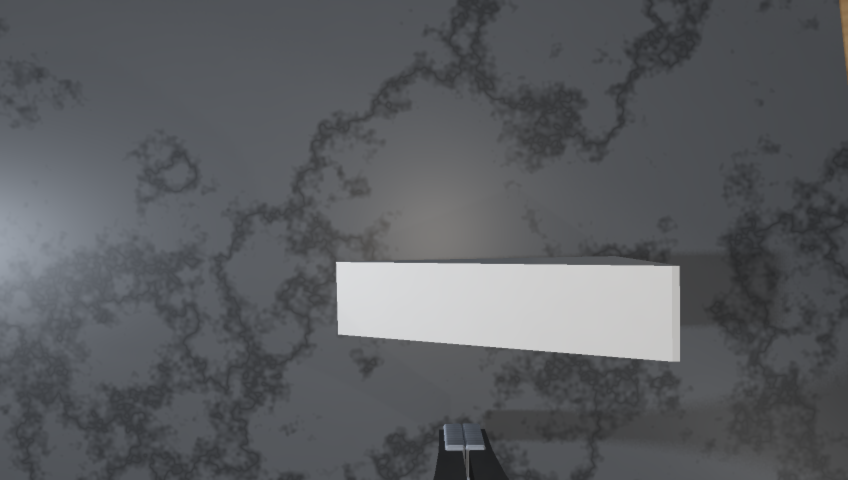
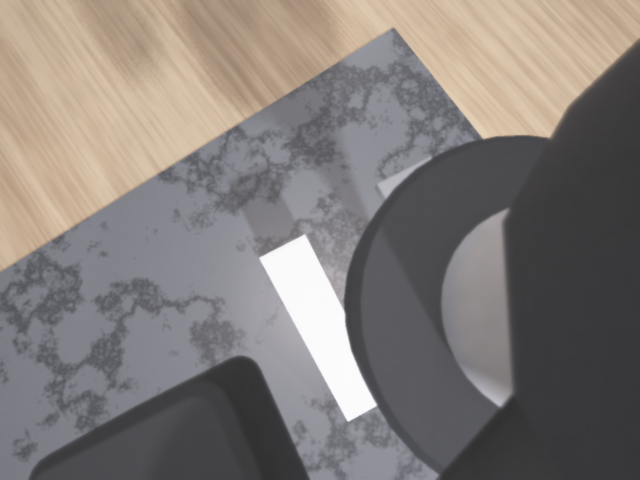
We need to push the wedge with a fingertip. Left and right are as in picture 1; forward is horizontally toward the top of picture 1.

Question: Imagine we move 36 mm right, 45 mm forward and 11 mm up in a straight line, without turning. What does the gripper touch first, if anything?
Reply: The wedge
